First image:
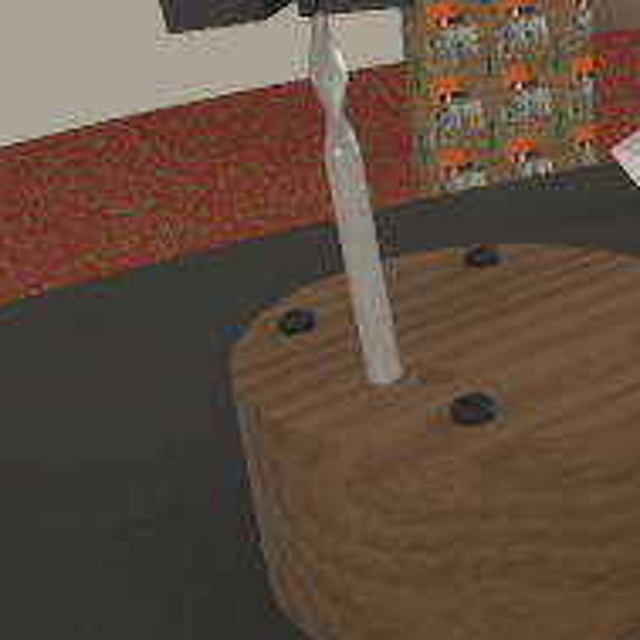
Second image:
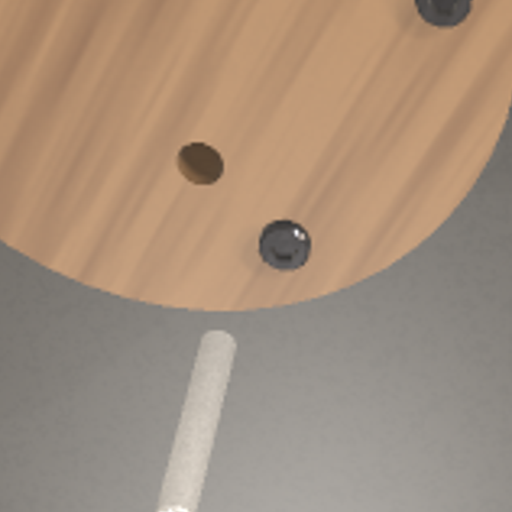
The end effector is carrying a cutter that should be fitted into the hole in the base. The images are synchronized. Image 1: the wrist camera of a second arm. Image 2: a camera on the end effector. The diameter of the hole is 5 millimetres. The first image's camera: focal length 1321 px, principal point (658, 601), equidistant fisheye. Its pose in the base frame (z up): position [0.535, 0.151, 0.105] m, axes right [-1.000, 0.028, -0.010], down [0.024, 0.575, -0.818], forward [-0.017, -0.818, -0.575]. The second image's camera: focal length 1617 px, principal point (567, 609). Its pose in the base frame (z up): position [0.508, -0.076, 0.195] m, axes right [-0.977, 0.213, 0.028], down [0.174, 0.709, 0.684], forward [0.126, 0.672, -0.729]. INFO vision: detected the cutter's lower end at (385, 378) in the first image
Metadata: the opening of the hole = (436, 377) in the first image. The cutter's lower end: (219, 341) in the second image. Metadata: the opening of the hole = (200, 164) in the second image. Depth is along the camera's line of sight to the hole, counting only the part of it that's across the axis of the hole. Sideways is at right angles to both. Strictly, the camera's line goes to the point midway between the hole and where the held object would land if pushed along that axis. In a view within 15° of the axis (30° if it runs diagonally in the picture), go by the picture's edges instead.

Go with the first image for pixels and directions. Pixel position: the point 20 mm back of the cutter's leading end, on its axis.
(354, 218)
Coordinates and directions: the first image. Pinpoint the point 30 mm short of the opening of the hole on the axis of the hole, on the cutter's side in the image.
(416, 151)
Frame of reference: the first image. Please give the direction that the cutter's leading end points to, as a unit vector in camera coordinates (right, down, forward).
[0.07, 0.77, 0.63]
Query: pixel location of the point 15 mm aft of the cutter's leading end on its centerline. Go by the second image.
(196, 431)
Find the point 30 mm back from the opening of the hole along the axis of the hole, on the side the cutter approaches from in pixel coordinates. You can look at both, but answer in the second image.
(156, 318)
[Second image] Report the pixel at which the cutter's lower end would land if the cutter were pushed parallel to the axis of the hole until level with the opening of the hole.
(228, 301)
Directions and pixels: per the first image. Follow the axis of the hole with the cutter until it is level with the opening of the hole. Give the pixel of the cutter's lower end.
(393, 440)
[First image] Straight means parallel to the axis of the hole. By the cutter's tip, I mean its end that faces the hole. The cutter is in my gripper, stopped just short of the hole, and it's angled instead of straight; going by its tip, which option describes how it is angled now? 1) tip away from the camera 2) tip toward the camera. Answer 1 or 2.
1
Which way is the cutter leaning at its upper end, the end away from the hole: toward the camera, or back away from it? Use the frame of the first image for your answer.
Toward the camera
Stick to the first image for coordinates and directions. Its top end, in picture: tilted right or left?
left
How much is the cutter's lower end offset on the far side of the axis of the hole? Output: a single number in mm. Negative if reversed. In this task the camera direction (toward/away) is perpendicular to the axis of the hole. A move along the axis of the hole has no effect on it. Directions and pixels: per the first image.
-16.1
